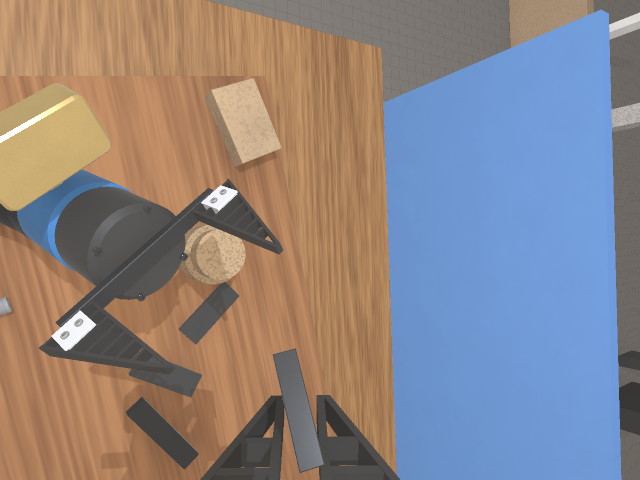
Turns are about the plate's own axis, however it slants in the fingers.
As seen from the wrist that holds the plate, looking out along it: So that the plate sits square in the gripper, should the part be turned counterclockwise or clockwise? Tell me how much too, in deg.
15 degrees clockwise
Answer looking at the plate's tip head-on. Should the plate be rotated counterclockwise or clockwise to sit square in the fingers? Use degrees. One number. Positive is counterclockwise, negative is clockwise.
15
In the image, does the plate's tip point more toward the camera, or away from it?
away
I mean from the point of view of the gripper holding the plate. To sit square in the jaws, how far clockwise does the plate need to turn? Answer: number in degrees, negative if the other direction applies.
15
